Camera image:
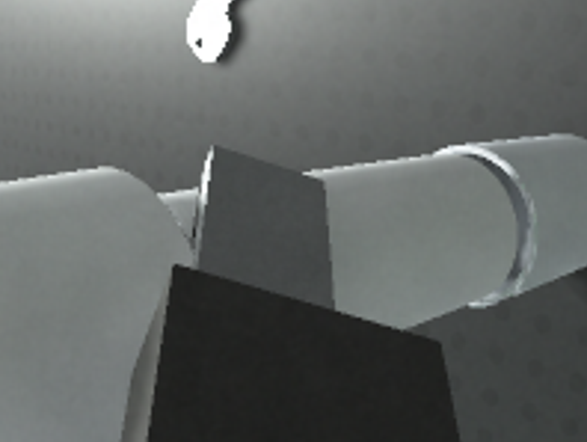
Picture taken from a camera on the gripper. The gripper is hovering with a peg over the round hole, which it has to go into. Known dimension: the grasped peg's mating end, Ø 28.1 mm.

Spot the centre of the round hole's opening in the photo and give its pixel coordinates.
[465, 227]

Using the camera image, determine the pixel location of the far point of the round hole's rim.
[409, 241]

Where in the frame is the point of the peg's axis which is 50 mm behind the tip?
[251, 281]

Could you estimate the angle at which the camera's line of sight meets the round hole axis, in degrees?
34 degrees

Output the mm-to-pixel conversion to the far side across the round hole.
4.3

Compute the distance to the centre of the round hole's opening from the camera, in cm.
15.7 cm

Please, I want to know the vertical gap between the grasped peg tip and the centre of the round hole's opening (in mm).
5.5 mm

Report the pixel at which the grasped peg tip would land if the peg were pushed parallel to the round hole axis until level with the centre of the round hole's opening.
[468, 224]

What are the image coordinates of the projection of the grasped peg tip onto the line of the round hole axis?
[449, 231]

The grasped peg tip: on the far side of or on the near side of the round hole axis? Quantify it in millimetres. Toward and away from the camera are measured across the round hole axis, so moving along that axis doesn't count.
Near side, 0.9 mm
